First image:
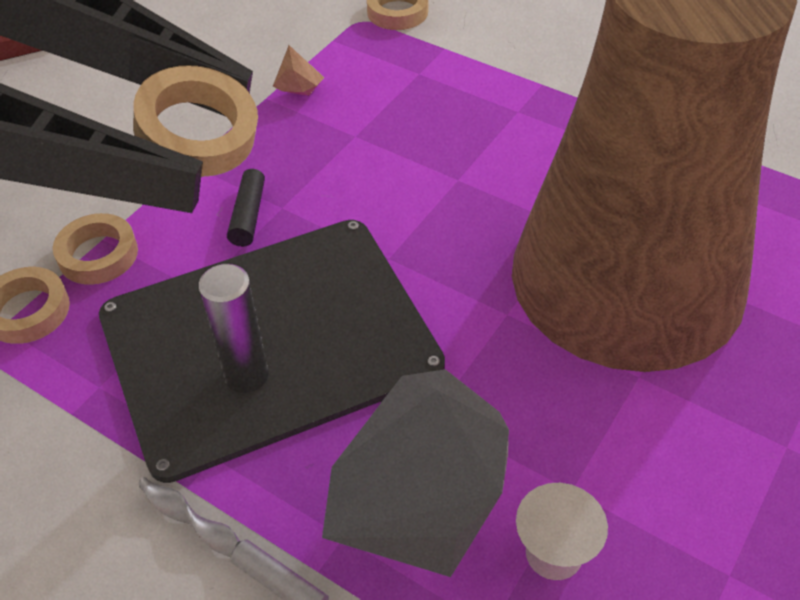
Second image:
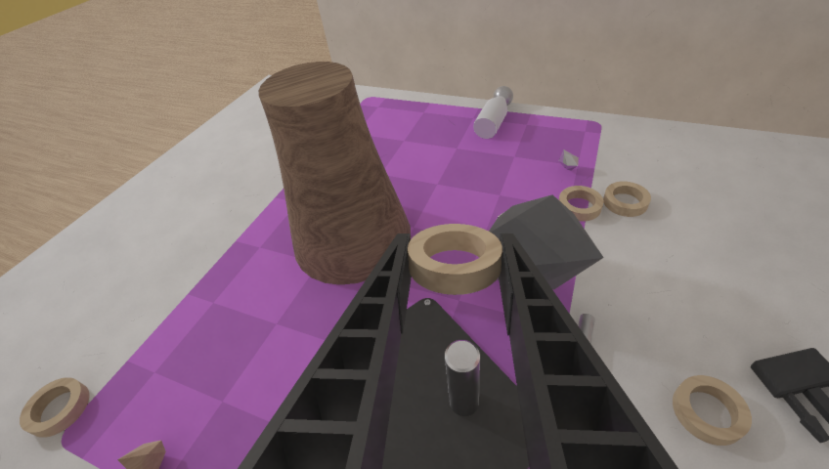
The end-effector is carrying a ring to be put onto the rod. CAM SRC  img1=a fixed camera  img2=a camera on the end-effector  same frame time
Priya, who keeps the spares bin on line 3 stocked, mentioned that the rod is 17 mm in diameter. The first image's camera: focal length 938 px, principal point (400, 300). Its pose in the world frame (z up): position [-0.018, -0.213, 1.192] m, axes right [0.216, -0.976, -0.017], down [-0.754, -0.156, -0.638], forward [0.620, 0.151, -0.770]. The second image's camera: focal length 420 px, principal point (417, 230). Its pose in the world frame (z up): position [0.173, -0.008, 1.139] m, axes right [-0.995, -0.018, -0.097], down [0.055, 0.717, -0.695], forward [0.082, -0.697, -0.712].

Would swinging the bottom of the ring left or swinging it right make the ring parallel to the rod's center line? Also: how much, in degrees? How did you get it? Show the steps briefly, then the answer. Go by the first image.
Bottom at (194, 131)
10 mm back along its center line: (196, 107)
If it were straight, that would be at (188, 103)
The difference has a component of 7.9 px right
At about 3.63 px/mm, that's 7.9 / 3.63 = 2.2 mm
Its tail end leans asin(2.2 / 10) = 13° that way, so its bottom points left
Answer: 13° right
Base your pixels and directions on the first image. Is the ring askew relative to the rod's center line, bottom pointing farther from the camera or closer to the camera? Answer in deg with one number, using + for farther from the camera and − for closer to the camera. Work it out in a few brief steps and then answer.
Bottom at (194, 131)
10 mm back along its center line: (196, 107)
If it were straight, that would be at (188, 103)
The difference has a component of 3.8 px closer to the camera
At about 2.24 px/mm, that's 3.8 / 2.24 = 1.7 mm
Its tail end leans asin(1.7 / 10) = 10° that way, so its bottom points farther from the camera
Answer: 10
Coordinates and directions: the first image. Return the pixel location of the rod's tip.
(223, 280)
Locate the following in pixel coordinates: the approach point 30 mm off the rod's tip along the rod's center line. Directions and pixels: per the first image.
(207, 218)
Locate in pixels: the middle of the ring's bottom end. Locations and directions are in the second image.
(454, 266)
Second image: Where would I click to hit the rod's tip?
(462, 354)
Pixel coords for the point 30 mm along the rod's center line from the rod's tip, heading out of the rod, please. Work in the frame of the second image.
(460, 320)
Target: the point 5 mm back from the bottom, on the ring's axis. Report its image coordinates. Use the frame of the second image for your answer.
(454, 255)
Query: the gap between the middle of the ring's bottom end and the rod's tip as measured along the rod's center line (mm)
64.3
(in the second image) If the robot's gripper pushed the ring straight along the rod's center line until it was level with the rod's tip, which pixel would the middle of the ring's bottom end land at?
(459, 351)
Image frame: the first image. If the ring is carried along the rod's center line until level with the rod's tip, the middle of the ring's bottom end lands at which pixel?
(229, 278)
